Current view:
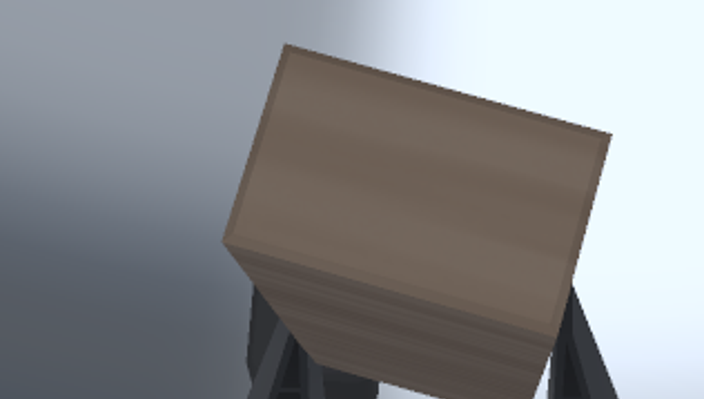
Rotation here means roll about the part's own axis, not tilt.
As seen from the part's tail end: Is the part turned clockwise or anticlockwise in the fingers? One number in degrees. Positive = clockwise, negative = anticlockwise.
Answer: -14
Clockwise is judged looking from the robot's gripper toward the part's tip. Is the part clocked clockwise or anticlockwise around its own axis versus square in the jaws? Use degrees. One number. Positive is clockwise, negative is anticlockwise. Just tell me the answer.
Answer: -14
